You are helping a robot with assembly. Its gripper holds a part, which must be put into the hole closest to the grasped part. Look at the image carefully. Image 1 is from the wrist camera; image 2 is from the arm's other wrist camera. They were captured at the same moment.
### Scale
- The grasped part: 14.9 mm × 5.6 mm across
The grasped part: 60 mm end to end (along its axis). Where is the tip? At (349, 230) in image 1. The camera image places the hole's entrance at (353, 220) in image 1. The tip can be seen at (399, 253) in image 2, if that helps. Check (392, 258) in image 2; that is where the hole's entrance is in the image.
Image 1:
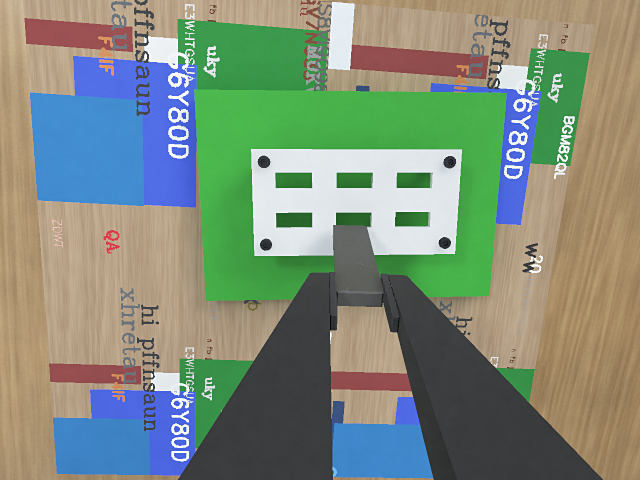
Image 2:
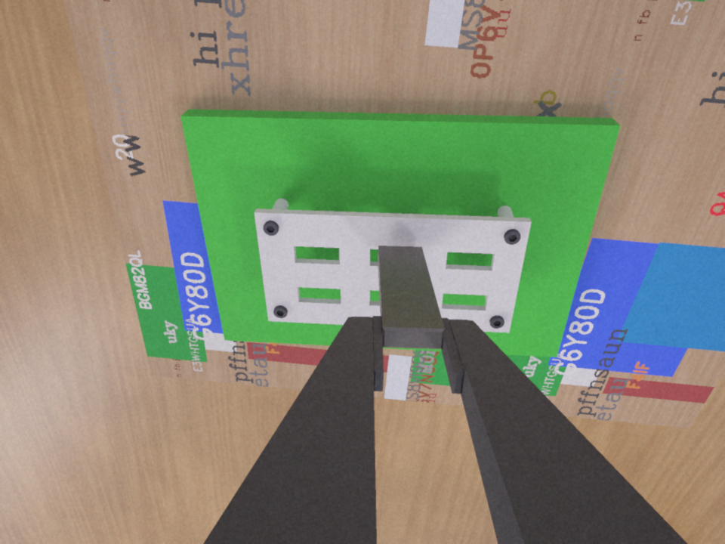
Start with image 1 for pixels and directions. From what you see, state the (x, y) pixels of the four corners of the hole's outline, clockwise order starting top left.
(336, 212), (371, 212), (371, 227), (335, 227)

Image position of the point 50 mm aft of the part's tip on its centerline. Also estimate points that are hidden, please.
(357, 284)

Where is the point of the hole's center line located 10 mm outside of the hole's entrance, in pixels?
(357, 223)

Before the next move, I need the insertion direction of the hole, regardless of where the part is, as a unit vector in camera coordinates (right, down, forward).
[-0.05, -0.19, 0.98]

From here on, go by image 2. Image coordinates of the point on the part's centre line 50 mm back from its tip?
(410, 319)

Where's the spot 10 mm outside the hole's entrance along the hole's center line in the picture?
(391, 274)

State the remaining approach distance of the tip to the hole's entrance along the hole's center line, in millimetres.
3 mm

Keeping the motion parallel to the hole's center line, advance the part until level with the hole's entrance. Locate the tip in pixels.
(399, 248)

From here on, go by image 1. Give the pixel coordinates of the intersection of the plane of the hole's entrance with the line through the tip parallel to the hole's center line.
(348, 229)

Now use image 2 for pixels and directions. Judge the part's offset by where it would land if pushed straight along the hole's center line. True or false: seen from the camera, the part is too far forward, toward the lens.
True

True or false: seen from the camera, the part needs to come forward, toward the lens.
False

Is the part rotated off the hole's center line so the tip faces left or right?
left

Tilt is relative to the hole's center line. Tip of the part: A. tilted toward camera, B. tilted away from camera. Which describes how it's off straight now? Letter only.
B

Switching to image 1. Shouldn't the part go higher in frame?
Yes

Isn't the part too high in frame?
No
